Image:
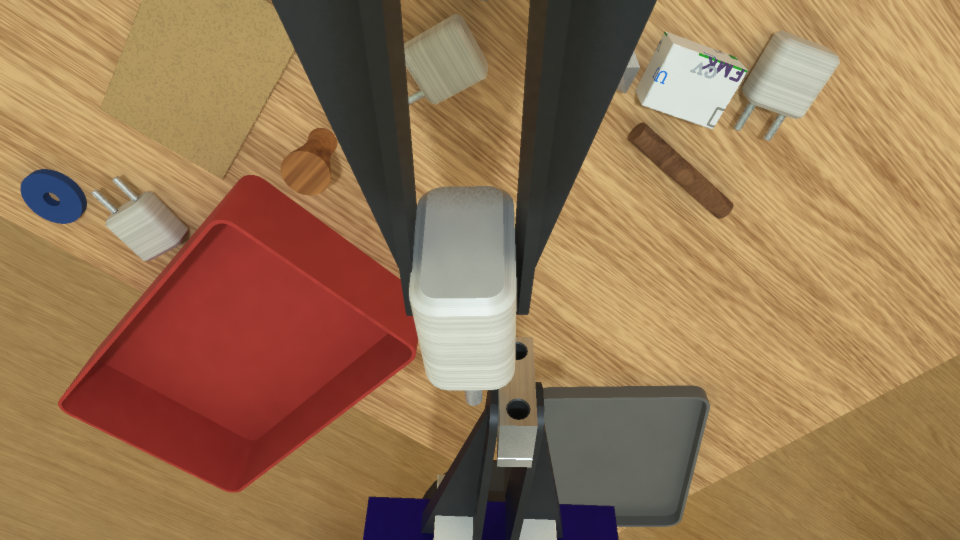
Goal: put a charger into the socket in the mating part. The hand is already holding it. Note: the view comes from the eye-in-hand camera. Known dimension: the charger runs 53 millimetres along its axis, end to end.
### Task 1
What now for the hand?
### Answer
Swing the charger's back end 2 degrees right and 6 degrees away from the camera, pivoting on its leading end. Move the charger 11.8 mm right and 1.6 mm away from the camera. Then push it straight in.
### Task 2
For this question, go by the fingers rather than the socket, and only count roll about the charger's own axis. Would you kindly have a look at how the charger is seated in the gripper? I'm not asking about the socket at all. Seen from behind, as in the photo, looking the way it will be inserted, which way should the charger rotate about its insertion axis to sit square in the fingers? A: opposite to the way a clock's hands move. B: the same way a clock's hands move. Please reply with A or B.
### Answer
A
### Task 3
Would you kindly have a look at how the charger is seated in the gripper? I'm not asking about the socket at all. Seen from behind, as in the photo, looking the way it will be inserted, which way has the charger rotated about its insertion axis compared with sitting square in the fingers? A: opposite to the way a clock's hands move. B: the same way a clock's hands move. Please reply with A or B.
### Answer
B
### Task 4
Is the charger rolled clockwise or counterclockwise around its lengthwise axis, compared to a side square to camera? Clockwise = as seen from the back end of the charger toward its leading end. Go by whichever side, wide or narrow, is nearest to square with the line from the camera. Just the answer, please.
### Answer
Clockwise
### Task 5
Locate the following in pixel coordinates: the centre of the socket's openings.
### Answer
(517, 378)
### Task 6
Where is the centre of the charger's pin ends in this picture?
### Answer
(474, 366)
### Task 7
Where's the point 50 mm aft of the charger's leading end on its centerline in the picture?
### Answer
(464, 249)
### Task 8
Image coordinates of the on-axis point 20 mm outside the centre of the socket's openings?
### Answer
(521, 335)
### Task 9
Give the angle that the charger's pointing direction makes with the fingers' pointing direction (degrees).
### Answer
6 degrees
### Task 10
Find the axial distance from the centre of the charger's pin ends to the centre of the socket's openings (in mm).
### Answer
7.3 mm
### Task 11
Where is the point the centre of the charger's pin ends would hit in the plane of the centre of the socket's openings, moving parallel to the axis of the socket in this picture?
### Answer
(474, 381)
